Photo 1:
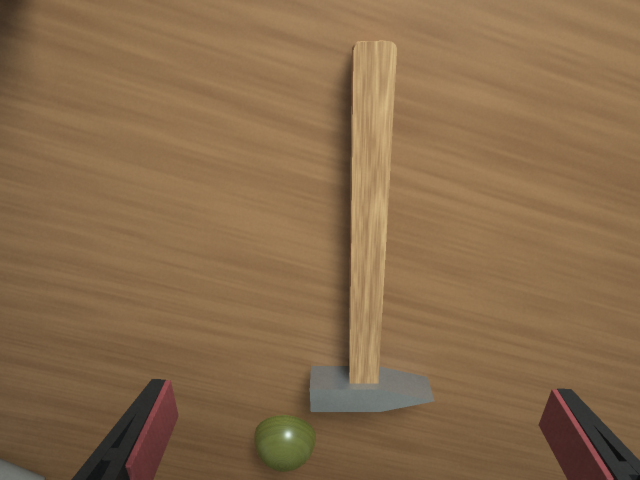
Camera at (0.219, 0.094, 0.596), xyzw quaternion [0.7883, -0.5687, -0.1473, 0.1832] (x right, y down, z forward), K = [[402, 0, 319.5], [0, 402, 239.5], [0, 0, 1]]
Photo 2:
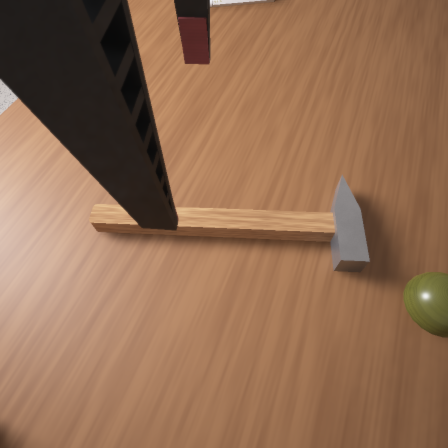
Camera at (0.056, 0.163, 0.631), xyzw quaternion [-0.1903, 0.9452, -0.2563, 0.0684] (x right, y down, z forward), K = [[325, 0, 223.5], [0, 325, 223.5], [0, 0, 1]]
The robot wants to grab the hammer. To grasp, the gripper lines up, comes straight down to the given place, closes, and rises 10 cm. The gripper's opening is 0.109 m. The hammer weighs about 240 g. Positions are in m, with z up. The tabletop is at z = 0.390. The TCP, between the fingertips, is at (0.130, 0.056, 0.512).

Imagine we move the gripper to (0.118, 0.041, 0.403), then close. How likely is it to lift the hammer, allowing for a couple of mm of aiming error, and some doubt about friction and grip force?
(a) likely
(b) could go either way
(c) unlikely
b

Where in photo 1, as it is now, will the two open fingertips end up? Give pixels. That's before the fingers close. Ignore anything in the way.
(265, 261) and (462, 265)

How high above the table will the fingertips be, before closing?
0.013 m

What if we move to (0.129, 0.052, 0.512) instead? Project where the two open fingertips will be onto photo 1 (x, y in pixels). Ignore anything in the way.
(187, 402) and (553, 411)
